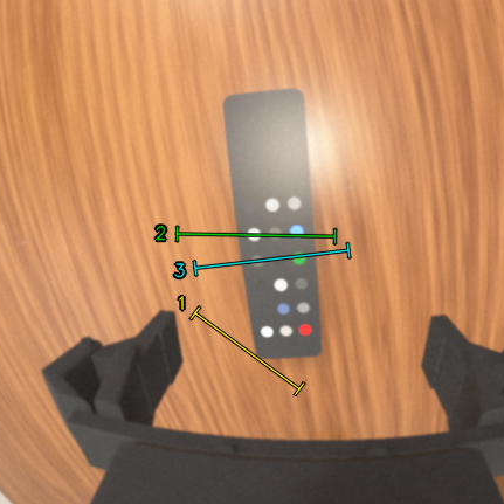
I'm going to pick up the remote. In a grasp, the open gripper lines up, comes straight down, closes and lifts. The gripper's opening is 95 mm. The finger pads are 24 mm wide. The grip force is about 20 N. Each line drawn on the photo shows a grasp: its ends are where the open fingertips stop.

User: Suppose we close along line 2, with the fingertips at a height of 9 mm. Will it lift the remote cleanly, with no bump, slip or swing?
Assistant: Yes
